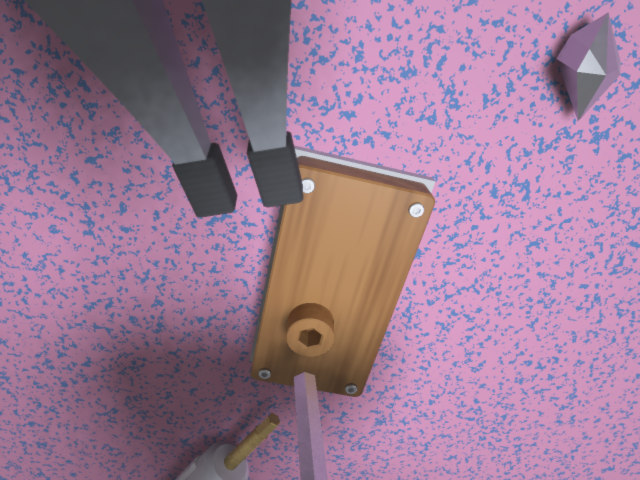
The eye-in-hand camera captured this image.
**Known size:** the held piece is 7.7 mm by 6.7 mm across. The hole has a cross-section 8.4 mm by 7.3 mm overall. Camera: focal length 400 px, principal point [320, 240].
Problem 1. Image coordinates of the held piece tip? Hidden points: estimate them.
[304, 379]

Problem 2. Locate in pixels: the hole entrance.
[309, 338]

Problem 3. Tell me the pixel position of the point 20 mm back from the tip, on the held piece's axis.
[309, 436]

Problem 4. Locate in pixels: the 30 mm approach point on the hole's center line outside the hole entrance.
[306, 411]

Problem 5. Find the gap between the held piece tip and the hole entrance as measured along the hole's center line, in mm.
12.2

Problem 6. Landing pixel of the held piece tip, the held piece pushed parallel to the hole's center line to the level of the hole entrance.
[305, 352]

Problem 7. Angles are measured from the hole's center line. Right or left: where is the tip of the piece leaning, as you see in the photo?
left

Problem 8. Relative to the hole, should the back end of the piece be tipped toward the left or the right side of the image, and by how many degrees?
Toward the left side, 7 degrees

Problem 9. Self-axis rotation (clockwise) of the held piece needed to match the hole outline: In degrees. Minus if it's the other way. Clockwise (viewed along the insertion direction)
13

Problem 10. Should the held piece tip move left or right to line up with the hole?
right

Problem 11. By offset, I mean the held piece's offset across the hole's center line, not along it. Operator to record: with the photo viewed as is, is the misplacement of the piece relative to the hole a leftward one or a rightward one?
Leftward

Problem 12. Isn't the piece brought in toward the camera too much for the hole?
No

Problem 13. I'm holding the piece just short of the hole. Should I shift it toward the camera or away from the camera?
I should shift it toward the camera.

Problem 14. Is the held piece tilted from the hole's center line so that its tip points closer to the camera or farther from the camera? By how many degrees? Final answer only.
3° closer

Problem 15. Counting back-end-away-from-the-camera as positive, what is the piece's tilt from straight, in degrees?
3 degrees
